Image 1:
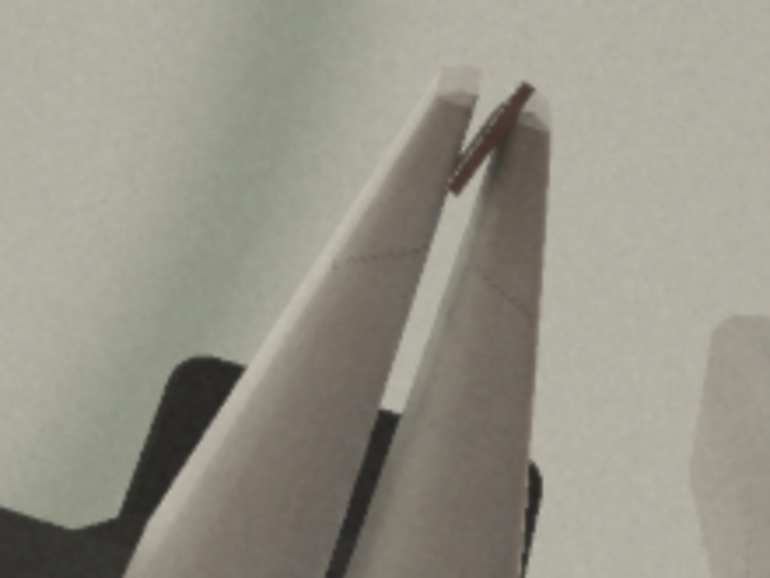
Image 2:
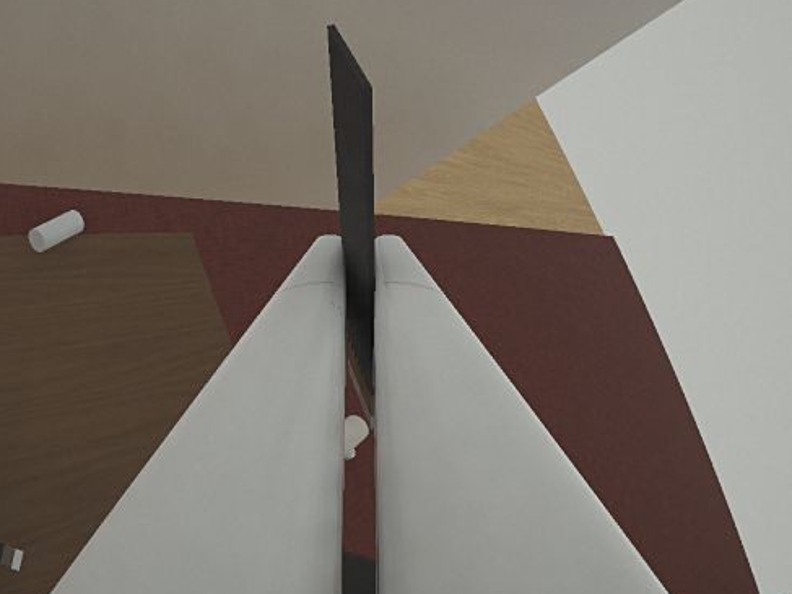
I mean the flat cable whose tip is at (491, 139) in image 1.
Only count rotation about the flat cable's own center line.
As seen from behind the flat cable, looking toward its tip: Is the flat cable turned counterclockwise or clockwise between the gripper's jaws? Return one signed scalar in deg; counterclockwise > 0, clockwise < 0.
18.7
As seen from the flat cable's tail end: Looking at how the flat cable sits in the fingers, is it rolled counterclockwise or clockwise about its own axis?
counterclockwise
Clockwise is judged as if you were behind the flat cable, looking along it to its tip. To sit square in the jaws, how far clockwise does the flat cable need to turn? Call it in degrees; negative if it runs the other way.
18.7
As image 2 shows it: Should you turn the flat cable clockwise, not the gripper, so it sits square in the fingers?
yes
